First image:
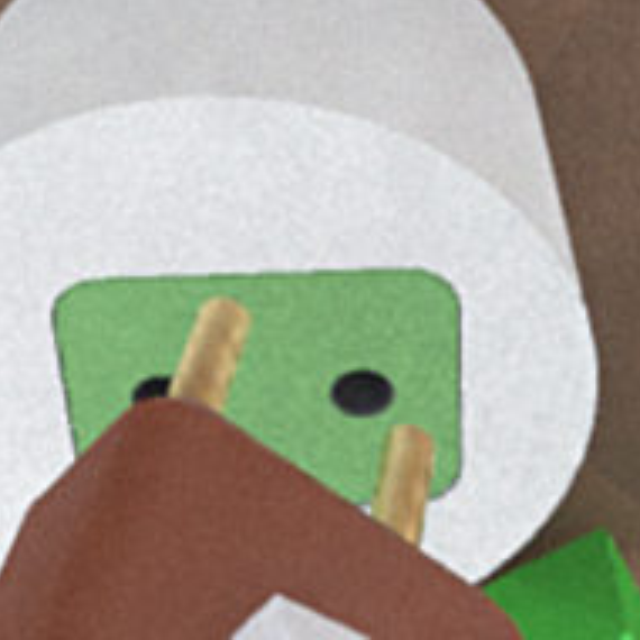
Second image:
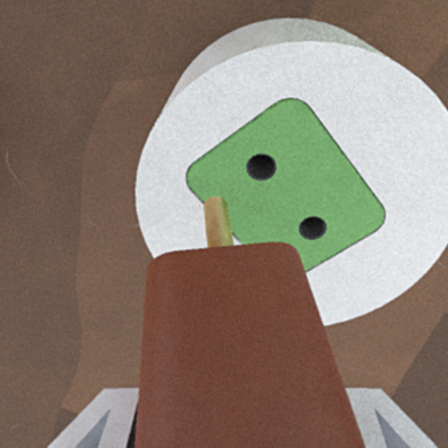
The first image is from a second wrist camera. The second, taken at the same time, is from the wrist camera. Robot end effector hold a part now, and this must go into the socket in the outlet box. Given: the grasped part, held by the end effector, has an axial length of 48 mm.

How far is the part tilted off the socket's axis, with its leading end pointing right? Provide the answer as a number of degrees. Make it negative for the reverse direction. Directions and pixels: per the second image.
-8
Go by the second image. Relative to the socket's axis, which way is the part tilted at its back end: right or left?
right
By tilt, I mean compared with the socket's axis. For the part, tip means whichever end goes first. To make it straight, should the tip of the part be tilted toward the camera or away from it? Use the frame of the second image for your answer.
The tip should be tilted 9° away from the camera.
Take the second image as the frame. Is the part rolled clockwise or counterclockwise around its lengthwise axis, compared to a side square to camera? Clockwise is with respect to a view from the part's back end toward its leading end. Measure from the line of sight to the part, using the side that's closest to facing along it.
clockwise
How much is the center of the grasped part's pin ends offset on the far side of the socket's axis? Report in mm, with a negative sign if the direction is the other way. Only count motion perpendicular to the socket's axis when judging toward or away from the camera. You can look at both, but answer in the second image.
3
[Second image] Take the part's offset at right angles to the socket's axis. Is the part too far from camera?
Yes
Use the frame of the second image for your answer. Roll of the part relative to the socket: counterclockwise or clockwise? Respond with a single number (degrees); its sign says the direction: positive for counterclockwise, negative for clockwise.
-38
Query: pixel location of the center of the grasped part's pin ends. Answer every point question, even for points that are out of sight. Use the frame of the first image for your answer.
[319, 376]
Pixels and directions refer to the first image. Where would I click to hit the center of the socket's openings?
[262, 396]
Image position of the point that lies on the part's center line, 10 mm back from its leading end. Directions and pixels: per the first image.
[292, 484]
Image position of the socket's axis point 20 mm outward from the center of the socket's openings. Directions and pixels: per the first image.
[248, 603]
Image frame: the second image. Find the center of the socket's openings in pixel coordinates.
[287, 198]
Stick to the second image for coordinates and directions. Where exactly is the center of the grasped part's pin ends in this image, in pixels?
[216, 242]
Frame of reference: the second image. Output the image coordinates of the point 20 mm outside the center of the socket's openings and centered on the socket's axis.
[299, 258]
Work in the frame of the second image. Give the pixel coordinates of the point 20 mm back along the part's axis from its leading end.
[227, 332]
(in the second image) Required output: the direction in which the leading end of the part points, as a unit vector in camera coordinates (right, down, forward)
[-0.14, -0.54, 0.83]
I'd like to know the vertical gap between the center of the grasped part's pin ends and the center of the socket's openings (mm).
11 mm
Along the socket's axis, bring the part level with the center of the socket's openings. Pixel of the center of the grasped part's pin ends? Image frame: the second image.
[219, 212]
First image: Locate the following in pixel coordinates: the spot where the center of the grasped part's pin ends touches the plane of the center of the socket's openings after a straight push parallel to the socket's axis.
[321, 281]
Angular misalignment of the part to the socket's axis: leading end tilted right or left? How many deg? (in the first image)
right, 11°
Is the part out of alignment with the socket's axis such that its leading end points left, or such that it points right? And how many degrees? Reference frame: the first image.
right, 11°
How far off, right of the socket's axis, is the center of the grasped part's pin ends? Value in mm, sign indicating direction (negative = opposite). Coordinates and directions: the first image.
5
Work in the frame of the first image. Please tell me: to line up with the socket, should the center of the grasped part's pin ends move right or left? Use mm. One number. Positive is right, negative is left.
-5
